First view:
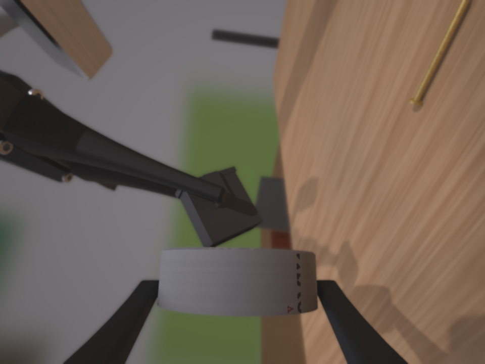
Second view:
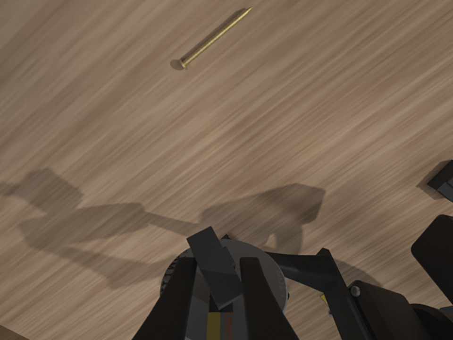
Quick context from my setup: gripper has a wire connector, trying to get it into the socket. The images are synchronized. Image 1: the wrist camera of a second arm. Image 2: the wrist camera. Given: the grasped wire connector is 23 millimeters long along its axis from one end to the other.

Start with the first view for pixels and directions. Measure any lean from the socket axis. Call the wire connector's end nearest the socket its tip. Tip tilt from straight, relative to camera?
2° toward the camera.
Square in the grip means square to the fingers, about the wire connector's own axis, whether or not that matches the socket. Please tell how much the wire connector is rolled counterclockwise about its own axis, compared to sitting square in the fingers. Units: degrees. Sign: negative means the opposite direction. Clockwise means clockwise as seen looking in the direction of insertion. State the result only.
28
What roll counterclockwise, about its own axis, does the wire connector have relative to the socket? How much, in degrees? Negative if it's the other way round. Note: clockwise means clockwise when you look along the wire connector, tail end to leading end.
28
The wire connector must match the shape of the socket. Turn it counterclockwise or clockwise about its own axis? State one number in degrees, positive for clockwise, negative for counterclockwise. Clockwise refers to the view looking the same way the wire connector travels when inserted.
28
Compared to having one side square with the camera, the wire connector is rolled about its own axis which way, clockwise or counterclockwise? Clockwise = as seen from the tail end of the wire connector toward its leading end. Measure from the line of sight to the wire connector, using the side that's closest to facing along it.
counterclockwise
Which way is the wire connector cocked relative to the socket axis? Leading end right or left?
right
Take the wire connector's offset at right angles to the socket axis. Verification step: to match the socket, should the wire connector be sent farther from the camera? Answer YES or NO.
NO
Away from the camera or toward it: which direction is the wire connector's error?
Away from the camera.
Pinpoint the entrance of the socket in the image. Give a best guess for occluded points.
(234, 252)
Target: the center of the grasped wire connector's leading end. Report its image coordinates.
(235, 236)
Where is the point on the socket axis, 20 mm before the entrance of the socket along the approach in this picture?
(236, 194)
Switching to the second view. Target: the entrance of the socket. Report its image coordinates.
(220, 286)
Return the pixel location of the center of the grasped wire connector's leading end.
(215, 277)
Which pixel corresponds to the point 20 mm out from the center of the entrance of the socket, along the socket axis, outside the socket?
(221, 249)
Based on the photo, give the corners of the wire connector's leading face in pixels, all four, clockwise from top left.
(193, 257), (213, 247), (239, 298), (218, 310)
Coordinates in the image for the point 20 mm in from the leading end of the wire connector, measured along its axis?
(214, 265)
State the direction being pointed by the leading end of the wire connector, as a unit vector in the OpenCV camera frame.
[-0.02, 0.51, 0.86]
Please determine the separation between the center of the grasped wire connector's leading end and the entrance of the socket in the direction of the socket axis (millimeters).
5.5 mm
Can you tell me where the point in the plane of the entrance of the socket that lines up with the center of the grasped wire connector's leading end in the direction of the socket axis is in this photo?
(216, 286)
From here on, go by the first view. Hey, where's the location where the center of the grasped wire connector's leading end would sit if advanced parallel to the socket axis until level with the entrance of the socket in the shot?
(234, 252)
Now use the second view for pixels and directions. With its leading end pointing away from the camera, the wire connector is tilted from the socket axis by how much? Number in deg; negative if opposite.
30
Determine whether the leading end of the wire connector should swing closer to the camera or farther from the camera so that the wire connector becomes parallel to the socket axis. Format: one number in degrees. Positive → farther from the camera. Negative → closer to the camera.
-30
